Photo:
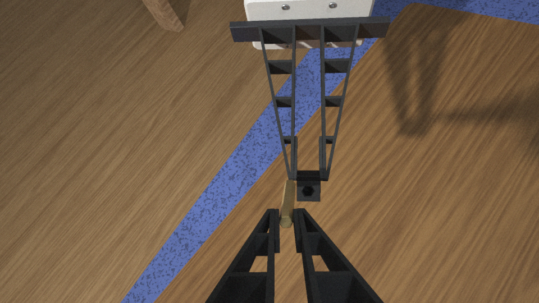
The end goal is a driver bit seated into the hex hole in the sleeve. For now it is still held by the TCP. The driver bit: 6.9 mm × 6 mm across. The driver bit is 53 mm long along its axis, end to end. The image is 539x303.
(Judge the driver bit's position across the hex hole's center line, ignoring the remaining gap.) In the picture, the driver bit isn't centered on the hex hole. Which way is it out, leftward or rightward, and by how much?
Leftward, 12 mm
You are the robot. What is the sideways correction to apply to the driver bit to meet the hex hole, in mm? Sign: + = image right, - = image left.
+12 mm
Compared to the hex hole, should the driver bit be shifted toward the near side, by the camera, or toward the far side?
Toward the far side, 5 mm.
